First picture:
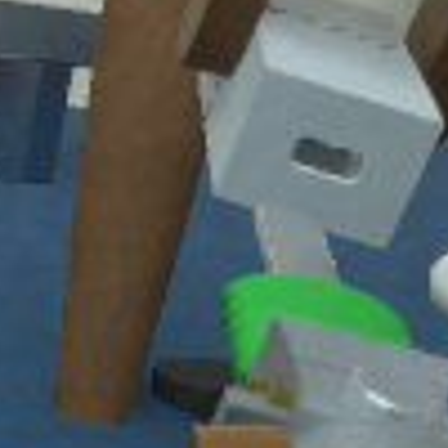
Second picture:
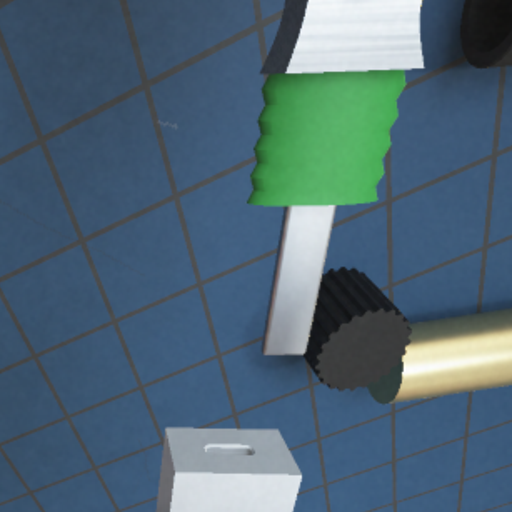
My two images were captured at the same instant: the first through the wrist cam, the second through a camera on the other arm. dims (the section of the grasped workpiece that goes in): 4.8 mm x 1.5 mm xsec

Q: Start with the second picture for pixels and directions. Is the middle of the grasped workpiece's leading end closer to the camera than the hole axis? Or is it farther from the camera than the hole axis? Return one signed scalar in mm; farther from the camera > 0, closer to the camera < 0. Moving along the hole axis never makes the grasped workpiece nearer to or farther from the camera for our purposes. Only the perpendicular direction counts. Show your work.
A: The second picture: tip at (282, 352), hole at (229, 449)
The first picture: tip at (286, 219), hole at (327, 160)
Let g be the gap along the axis, d the offset away from the second picture's camera, and s the offset to the right in the second picture
s ≈ 3.7 mm
In the second picture it looks 11.6 mm out along the axis: 0.88 g + 0.47 d - 0.01 s = 11.6
In the first picture it looks -4.0 mm across the axis (right is positive): -0.82 d - 0.58 s = -4.0
Solving: g = 12.0 mm, d = 2.3 mm
=> +2.3

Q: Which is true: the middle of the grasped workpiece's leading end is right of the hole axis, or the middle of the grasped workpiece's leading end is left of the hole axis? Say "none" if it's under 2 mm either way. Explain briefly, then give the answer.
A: Tip at (282, 352), hole at (229, 449)
Gap along the axis ≈ 12.0 mm
Pushed straight in, it lands at (262, 446)
Its miss has a component of 31.1 px right
Scale that way ≈ 8.39 px/mm
Offset = 31.1 / 8.39 = 3.7 mm
=> right

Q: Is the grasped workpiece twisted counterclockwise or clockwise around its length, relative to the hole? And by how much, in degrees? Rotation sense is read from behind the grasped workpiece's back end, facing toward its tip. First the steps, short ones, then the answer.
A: Across its tip, its midline runs from (261, 353) to (304, 351)
Matched to the hole, that would run from (260, 352) to (304, 352)
So it's rolled about 2° counterclockwise
=> counterclockwise, 2 deg
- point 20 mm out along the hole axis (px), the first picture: (360, 271)
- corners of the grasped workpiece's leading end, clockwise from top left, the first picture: (257, 201), (321, 218), (314, 236), (250, 219)
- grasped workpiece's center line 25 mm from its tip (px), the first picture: (337, 394)
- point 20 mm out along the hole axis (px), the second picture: (260, 281)
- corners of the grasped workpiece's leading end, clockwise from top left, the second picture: (259, 350), (302, 349), (306, 354), (262, 355)
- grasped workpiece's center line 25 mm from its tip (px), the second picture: (334, 80)
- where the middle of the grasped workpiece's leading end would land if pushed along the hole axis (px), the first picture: (272, 156)
